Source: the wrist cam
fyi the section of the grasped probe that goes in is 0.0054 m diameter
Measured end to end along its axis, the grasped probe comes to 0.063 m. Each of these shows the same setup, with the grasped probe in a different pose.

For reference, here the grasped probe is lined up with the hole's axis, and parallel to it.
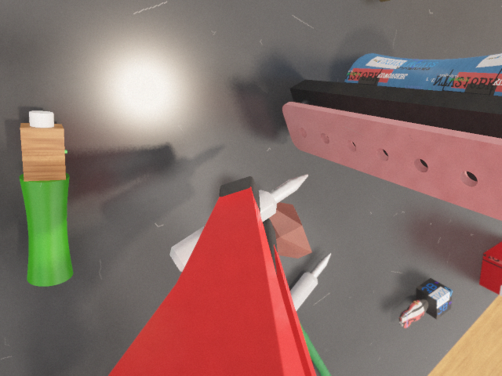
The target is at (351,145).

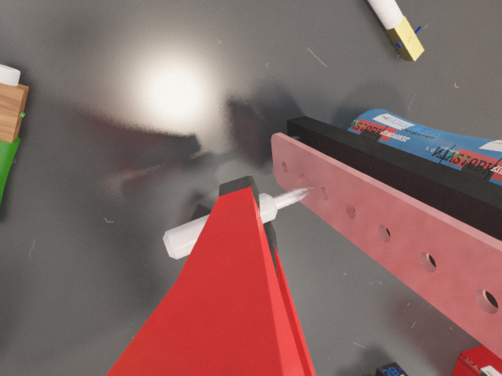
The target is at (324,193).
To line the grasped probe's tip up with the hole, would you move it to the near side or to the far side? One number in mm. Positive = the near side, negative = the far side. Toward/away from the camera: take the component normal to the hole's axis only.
5.9

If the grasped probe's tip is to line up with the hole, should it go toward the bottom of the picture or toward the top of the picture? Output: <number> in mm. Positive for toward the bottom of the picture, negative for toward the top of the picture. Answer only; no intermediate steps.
3.5

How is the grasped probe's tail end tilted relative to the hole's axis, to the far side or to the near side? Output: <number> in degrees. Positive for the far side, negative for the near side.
3

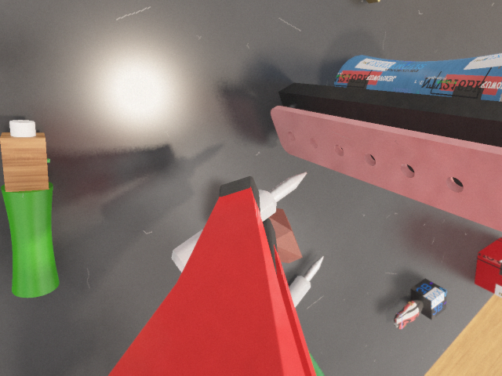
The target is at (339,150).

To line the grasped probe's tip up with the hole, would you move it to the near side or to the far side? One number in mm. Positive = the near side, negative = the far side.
0.1

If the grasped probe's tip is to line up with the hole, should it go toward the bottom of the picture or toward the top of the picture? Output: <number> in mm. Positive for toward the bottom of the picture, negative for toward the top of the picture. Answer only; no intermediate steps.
0.1

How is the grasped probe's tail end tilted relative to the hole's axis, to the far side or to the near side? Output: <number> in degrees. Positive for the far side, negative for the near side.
0

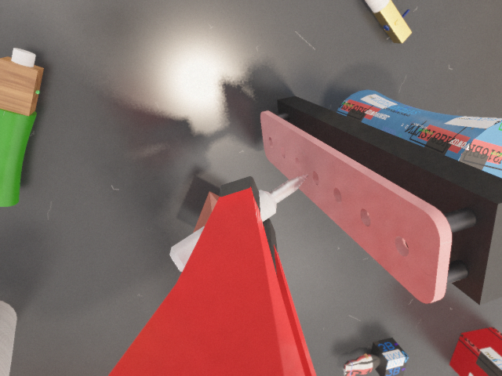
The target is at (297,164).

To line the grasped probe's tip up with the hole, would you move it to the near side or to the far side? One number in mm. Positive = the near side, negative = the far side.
-9.0

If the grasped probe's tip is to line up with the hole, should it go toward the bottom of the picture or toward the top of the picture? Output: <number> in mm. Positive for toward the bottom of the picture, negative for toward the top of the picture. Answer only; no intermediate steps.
-5.5

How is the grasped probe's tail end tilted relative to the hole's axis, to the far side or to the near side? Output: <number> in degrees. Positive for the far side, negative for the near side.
-6

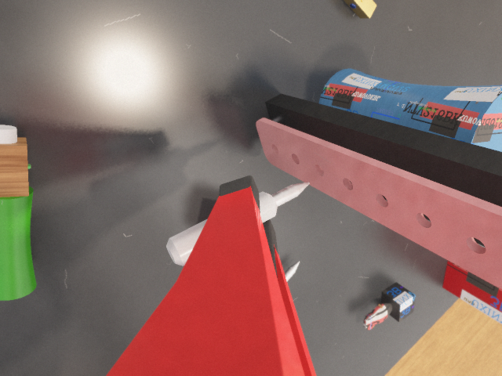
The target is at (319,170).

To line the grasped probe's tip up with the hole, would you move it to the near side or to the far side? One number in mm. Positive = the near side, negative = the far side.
-4.8

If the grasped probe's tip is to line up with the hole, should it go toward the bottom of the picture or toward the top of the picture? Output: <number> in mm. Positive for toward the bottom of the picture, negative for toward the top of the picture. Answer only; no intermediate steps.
-2.1

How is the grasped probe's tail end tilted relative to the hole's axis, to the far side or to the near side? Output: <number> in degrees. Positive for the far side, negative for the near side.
-4

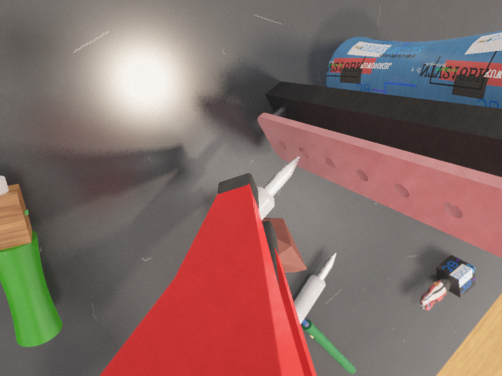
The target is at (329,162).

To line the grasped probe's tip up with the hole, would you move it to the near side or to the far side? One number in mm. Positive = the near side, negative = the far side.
1.8

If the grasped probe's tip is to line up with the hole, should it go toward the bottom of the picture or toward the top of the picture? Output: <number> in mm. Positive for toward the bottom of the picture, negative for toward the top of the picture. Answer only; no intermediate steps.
9.6

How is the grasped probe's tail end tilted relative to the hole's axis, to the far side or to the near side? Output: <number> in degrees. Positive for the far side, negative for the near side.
7

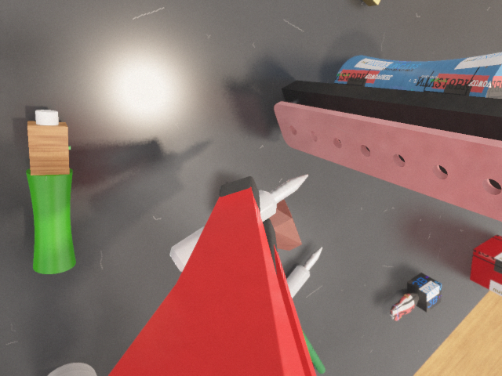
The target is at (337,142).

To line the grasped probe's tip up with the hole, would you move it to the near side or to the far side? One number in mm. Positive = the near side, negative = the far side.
-10.2

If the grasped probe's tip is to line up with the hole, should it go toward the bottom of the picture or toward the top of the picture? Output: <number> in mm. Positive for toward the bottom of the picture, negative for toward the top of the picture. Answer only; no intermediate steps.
-4.6

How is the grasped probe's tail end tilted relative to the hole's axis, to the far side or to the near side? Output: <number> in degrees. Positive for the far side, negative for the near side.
0

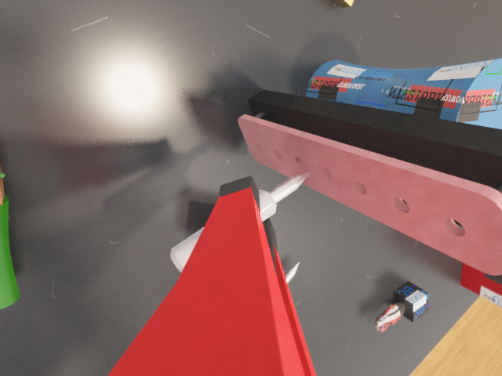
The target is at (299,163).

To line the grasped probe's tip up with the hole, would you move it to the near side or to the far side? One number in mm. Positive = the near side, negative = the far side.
-6.1

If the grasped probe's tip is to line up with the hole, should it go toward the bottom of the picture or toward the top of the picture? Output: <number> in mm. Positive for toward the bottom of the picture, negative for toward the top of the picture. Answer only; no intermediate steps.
-5.4

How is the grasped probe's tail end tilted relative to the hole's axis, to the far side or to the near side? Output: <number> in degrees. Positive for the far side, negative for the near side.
5
